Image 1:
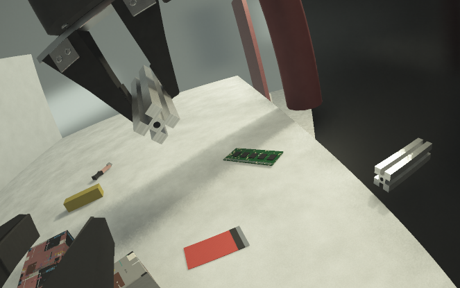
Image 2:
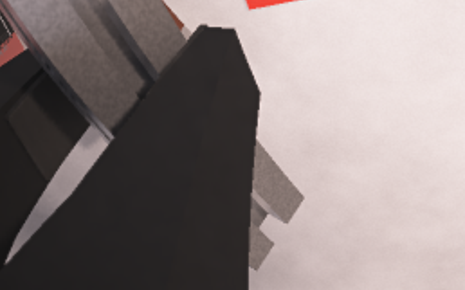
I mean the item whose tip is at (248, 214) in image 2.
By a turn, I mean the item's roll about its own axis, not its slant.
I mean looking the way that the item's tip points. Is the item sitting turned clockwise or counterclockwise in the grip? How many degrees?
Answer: 22° clockwise

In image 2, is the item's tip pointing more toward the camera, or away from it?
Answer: Away

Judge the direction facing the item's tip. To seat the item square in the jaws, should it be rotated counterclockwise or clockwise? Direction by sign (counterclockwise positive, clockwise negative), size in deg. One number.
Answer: -22

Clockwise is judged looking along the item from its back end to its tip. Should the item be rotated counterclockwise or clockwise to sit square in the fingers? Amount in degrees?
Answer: 22° counterclockwise

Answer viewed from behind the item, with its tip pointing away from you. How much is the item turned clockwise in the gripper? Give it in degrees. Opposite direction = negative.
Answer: 22

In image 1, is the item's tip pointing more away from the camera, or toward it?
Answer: Toward
